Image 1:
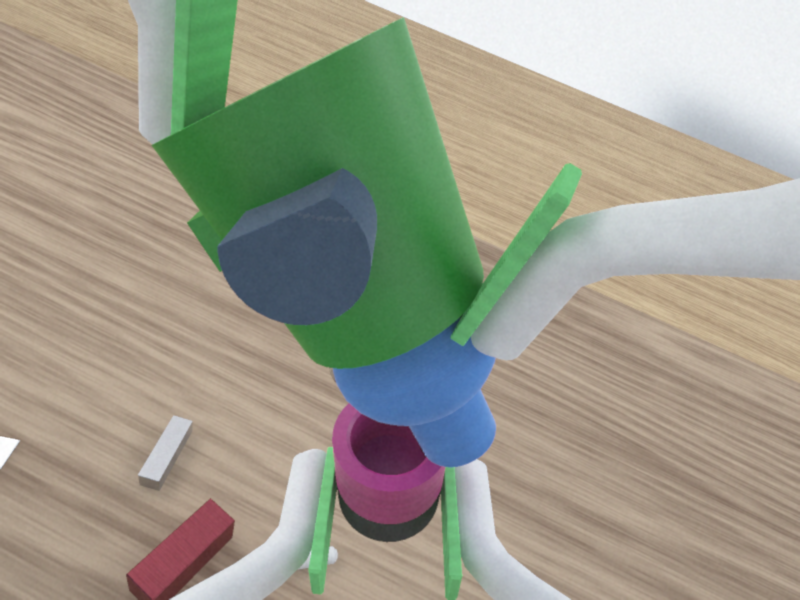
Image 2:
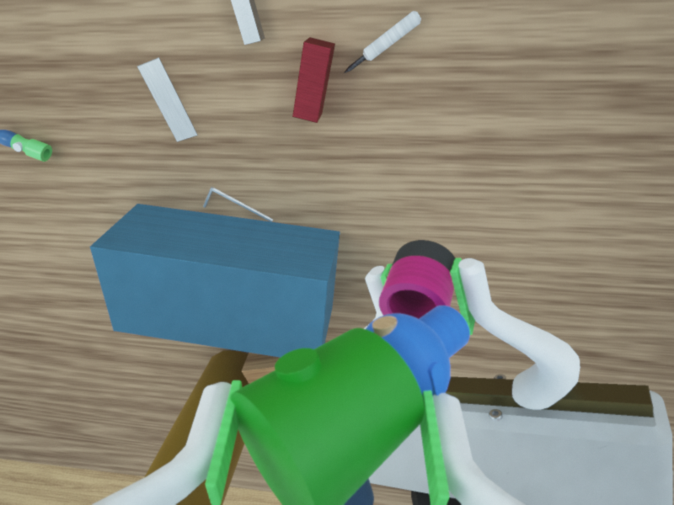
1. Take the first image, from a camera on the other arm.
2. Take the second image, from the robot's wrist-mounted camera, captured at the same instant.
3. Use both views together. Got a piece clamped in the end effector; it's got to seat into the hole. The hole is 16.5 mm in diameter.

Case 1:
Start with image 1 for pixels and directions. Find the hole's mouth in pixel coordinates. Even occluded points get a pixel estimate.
[391, 435]

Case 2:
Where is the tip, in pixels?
[460, 437]

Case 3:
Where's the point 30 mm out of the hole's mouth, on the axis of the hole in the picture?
[395, 334]

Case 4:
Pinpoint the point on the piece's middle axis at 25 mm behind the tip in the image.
[408, 336]

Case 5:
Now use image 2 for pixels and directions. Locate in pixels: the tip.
[451, 325]

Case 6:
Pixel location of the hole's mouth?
[412, 309]

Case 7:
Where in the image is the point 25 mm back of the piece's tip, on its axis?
[397, 365]

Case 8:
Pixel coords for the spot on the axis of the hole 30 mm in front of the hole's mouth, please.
[390, 381]

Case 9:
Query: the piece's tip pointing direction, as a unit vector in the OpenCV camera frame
[0.76, -0.39, 0.52]

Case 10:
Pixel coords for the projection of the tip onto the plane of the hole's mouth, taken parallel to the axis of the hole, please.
[453, 314]

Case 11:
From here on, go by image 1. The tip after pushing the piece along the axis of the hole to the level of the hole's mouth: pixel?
[457, 450]

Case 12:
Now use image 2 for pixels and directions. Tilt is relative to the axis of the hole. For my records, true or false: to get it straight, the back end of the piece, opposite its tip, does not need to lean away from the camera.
False

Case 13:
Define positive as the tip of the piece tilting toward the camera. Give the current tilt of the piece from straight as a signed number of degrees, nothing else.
-2

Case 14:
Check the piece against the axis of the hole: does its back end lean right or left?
left

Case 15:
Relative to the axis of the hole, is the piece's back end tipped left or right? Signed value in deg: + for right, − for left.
-30

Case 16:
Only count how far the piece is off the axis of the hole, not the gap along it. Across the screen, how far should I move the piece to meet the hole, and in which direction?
13 mm to the left

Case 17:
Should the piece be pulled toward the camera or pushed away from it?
pushed

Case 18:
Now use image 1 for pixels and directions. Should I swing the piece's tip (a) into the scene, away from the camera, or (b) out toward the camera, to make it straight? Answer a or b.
a

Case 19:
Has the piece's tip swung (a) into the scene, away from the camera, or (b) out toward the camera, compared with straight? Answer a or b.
b

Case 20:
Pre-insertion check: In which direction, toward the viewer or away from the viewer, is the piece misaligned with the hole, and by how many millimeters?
Toward the viewer, 1 mm

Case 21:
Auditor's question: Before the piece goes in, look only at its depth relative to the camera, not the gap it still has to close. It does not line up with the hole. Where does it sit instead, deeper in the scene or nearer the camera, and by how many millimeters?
Nearer the camera, 1 mm
